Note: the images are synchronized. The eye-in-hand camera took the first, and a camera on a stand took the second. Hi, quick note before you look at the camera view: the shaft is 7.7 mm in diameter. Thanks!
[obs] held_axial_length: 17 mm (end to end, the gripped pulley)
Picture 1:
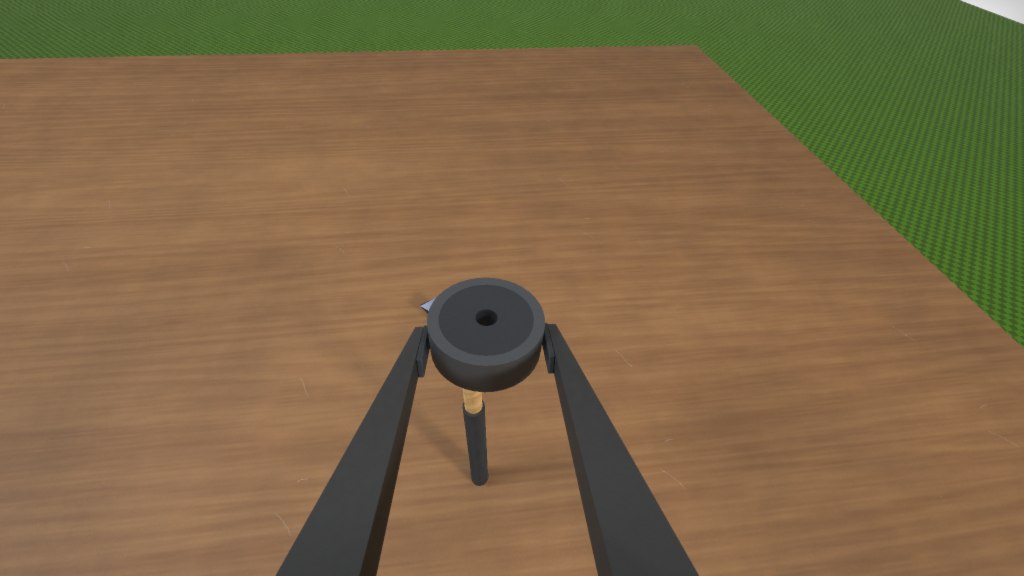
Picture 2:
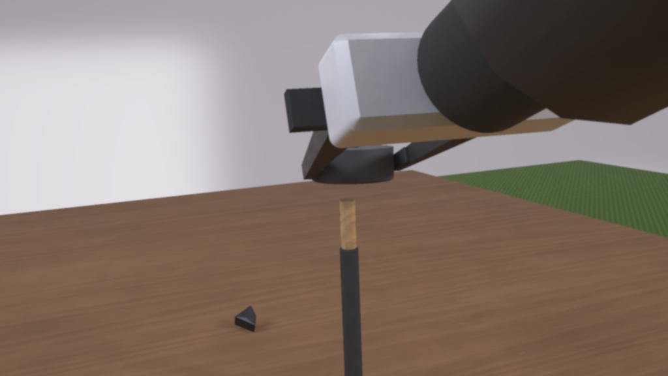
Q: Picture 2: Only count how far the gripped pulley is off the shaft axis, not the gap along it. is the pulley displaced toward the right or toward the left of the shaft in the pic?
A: toward the right
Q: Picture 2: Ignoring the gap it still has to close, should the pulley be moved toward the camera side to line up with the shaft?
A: Yes
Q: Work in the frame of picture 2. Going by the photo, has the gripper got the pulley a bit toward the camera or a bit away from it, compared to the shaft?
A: A bit away from the camera, 9 mm.
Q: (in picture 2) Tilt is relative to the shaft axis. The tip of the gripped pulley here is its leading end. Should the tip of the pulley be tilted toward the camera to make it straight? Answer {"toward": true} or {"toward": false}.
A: {"toward": false}
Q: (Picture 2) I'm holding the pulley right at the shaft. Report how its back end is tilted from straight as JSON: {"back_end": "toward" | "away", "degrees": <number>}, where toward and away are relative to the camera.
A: {"back_end": "away", "degrees": 3.6}
